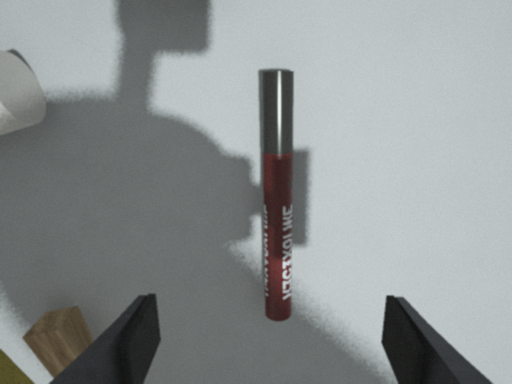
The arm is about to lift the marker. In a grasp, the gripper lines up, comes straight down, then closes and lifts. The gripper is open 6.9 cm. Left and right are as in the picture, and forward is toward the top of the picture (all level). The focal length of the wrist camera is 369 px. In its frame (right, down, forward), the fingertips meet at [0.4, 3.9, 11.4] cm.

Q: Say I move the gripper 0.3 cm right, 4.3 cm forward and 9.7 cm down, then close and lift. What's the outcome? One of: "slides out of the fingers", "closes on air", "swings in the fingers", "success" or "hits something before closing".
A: success

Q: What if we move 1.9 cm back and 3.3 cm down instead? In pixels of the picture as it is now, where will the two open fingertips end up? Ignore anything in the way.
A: [185, 306] and [354, 307]
